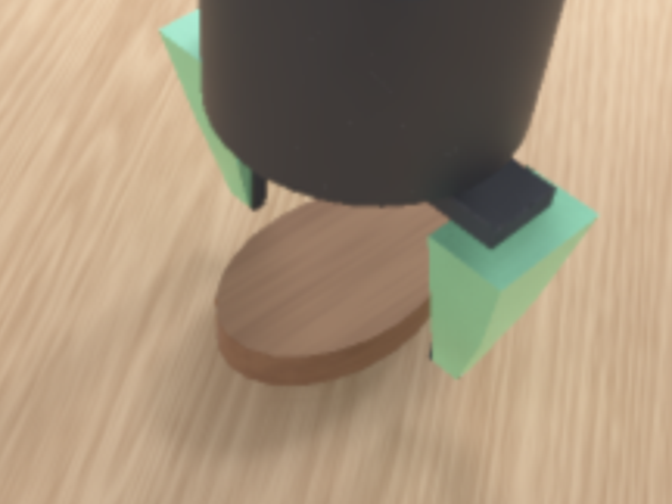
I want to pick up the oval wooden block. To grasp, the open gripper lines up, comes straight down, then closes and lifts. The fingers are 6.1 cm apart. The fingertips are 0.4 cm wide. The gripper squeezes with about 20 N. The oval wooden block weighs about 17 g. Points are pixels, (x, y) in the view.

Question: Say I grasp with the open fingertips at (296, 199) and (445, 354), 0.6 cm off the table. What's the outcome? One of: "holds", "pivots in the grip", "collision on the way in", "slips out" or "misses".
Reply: holds
